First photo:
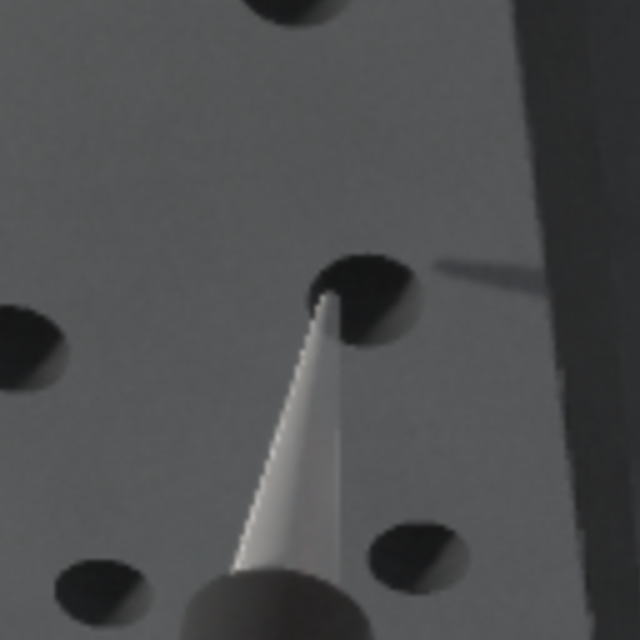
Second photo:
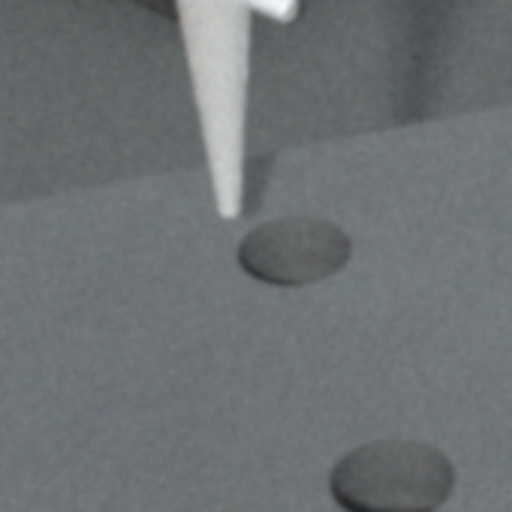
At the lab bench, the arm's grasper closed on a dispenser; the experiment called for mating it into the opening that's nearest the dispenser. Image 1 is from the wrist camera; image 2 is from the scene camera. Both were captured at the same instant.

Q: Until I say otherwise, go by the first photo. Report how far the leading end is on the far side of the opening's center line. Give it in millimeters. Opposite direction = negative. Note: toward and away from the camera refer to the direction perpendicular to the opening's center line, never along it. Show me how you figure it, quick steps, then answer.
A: The first photo: leading end at [330, 300], opening at [366, 301]
The second photo: leading end at [229, 211], opening at [294, 250]
Let g be the gap along the axis, d the offset away from the first photo's camera, and s the offset to the right in the first photo
s ≈ -3.4 mm
In the first photo it looks -0.1 mm out along the axis: 0.61 g + 0.79 d + 0.01 s = -0.1
In the second photo it looks 4.3 mm out along the axis: 0.8 g + 0.02 d + 0.6 s = 4.3
Solving: g = 8.1 mm, d = -6.3 mm
=> -6.3
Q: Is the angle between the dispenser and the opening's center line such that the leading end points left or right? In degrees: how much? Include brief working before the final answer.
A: Leading end at [330, 300]
30 mm back along its center line: [295, 522]
If it were straight, that would be at [325, 525]
The difference has a component of 29.7 px left
At about 12.26 px/mm, that's 29.7 / 12.26 = 2.4 mm
Its back end leans asin(2.4 / 30) = 5° that way, so its leading end points right
=> Right, 5°
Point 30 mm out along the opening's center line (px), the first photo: [365, 512]
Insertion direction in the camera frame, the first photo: [0.06, -0.69, 0.72]
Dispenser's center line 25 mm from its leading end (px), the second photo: [215, 8]
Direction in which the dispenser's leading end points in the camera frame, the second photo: [-0.03, 0.83, 0.56]
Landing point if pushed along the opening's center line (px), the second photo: [233, 277]
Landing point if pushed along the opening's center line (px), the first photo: [331, 249]
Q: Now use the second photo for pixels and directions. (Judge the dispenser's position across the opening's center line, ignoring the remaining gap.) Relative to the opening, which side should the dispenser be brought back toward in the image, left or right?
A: Right
